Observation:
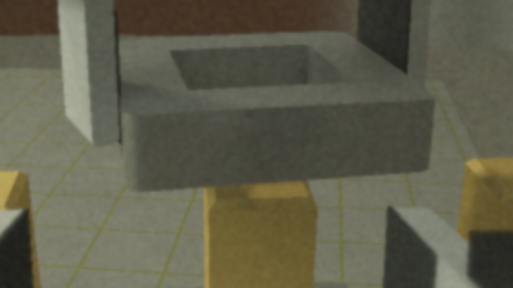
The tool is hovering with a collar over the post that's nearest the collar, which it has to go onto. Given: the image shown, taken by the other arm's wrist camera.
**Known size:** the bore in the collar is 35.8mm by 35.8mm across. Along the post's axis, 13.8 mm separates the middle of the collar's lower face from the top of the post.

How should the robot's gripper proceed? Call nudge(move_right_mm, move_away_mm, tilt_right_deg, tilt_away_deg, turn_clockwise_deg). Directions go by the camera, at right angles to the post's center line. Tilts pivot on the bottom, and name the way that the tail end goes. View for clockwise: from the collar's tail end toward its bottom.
nudge(1.0, 2.3, 0, 0, 6)
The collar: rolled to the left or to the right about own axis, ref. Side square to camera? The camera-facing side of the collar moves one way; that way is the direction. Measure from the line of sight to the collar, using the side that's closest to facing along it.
right
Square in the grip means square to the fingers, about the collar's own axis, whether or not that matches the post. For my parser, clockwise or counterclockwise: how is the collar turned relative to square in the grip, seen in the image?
clockwise
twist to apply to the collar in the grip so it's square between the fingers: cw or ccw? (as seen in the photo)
ccw
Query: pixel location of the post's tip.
[257, 179]
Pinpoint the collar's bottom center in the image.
[254, 130]
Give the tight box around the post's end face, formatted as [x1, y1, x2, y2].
[211, 162, 308, 199]
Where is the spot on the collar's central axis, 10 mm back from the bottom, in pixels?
[254, 89]
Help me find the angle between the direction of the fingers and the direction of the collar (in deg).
0
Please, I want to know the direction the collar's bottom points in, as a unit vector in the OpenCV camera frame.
[0.01, 0.91, 0.41]
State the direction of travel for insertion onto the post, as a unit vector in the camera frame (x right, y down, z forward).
[0.01, 0.91, 0.41]
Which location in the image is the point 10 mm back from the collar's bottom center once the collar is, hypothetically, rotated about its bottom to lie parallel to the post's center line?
[254, 89]
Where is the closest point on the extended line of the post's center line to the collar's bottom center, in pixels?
[258, 126]
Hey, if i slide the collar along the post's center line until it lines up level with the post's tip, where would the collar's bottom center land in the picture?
[253, 183]
